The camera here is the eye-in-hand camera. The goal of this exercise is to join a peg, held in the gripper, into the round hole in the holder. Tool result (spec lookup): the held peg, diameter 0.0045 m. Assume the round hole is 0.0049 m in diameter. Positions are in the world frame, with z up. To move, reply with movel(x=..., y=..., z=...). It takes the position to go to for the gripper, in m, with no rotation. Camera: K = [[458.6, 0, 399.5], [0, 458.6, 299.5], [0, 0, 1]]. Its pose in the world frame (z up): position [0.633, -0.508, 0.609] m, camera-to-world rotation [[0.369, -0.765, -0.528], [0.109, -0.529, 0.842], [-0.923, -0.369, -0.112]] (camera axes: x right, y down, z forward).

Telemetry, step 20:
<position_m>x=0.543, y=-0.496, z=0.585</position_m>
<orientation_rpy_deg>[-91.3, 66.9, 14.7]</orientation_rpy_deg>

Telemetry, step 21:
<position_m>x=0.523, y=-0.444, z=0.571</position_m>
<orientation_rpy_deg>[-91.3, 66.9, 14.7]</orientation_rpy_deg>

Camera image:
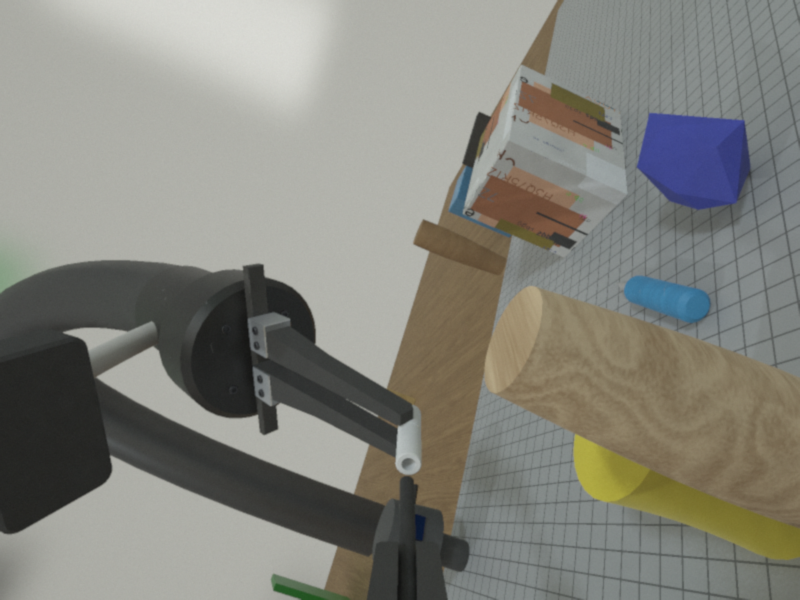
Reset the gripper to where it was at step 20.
movel(x=0.543, y=-0.496, z=0.585)
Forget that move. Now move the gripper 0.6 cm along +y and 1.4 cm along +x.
movel(x=0.537, y=-0.438, z=0.571)
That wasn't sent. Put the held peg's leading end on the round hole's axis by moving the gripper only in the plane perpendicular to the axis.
movel(x=0.522, y=-0.444, z=0.570)
